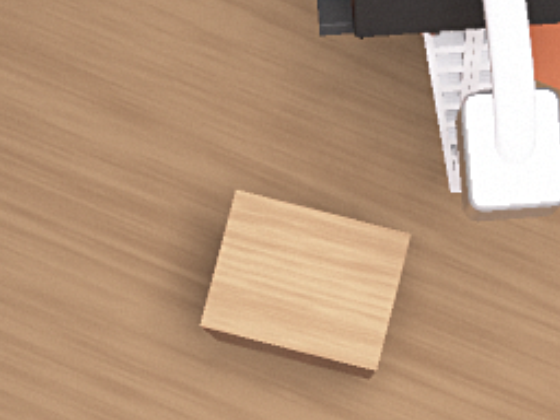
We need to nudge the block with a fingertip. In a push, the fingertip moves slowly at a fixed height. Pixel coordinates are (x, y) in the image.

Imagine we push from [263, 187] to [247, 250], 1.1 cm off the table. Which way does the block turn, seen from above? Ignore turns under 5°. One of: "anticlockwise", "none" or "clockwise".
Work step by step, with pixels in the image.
In the image, it goes mostly down.
The center of mass is at [307, 291]. Projected to the push's height, it's at [308, 298].
The push's line passes left of the center of mass.
Pushing down, left of the center of mass, turns it counterclockwise.
Answer: anticlockwise
